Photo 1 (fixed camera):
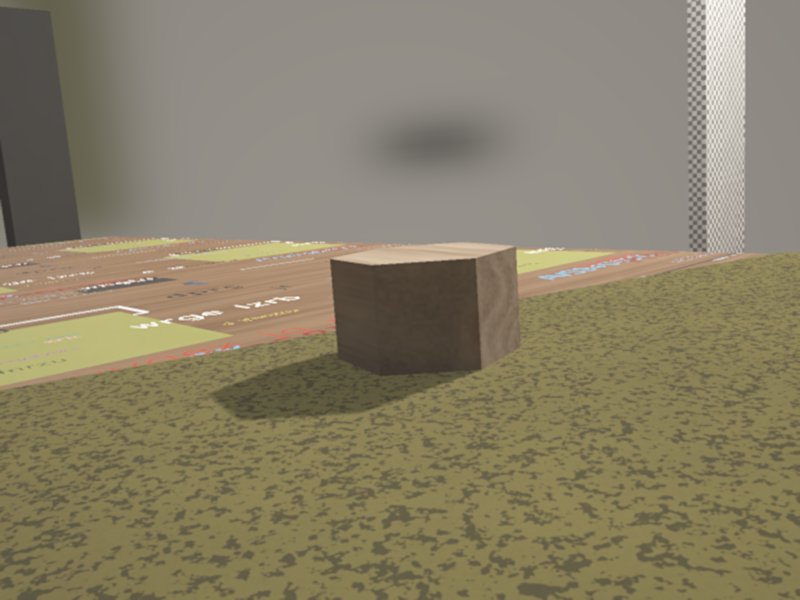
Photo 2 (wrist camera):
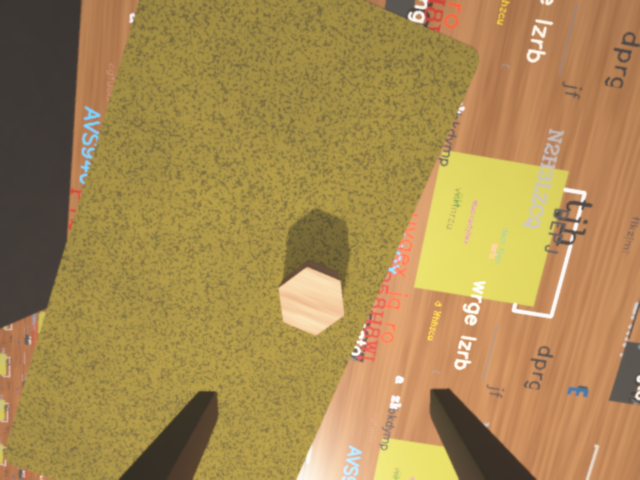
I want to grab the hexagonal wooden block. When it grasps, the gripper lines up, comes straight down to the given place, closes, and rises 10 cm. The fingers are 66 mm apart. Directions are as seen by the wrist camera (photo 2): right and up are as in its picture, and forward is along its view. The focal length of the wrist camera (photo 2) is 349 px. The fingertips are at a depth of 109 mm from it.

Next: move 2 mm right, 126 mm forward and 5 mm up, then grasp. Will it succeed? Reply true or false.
false
